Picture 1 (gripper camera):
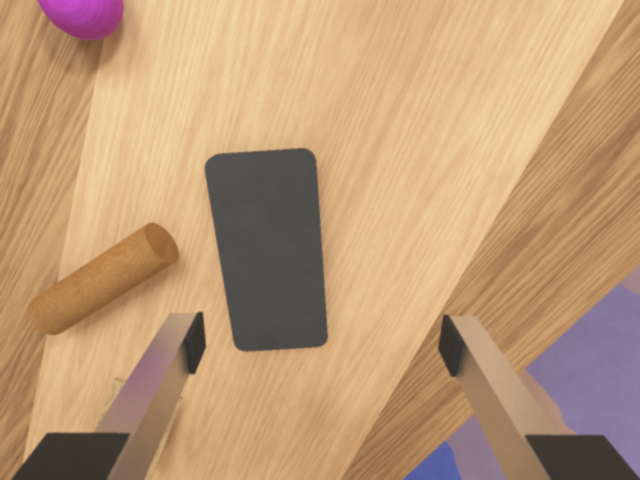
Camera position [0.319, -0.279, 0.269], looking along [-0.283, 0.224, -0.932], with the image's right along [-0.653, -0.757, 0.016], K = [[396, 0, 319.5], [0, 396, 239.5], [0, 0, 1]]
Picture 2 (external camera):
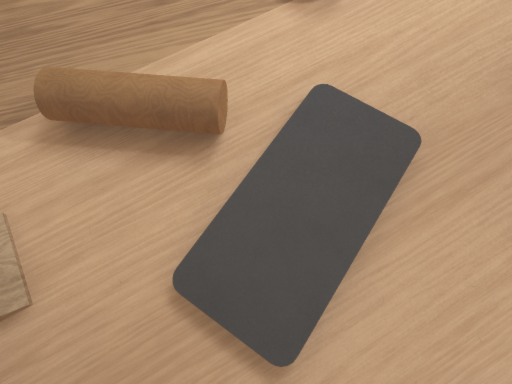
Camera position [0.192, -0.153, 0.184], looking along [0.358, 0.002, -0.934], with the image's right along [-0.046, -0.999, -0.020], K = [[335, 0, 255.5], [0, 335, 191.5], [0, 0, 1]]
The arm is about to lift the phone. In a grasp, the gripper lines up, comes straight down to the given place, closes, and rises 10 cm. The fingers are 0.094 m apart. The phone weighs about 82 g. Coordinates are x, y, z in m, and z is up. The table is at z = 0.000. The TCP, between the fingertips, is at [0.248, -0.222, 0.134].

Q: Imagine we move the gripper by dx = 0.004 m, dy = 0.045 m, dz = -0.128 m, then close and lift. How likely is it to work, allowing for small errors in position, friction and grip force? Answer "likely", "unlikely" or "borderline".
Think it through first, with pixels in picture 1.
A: Open fingertips: [203, 259] and [333, 261]
Their height above the table: 0.006 m
Way in: clear.
The fingers overlap it by 0.003 m from their tips.
Width at the pads: 0.074 m
Once gripped, the pads press on it about 5° from head-on.
Weight: about 82 g
Center of mass: [272, 258], 0.002 m horizontally from the middle of where it's gripped
The pads can hold that.
Answer: likely

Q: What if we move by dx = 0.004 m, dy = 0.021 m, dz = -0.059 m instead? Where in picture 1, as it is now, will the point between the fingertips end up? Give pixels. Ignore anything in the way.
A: [286, 286]

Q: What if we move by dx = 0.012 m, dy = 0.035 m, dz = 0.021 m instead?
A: [230, 397]

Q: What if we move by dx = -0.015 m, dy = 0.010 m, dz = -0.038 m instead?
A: [326, 316]

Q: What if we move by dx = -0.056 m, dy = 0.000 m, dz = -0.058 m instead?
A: [383, 334]

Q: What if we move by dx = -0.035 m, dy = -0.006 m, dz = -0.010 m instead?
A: [384, 360]

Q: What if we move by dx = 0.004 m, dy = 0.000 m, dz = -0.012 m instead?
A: [316, 307]

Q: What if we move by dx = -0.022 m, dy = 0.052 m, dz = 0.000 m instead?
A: [268, 427]

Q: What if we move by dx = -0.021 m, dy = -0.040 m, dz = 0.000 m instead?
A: [434, 308]
